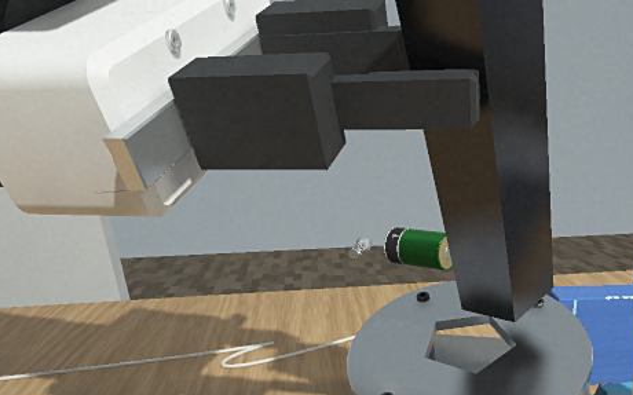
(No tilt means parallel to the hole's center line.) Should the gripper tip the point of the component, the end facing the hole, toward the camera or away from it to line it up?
Toward the camera
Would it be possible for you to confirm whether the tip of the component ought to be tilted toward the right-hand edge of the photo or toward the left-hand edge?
It ought to be tilted toward the left-hand edge.
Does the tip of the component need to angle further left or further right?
Further left
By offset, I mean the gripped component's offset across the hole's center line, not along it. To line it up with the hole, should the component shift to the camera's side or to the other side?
the camera's side
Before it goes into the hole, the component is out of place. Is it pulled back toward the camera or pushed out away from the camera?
Pushed out
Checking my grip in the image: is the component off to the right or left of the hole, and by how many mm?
Right, 14 mm
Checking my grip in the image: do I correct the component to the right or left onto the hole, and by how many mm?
Left, 14 mm
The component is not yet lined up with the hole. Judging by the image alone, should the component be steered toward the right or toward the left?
Toward the left
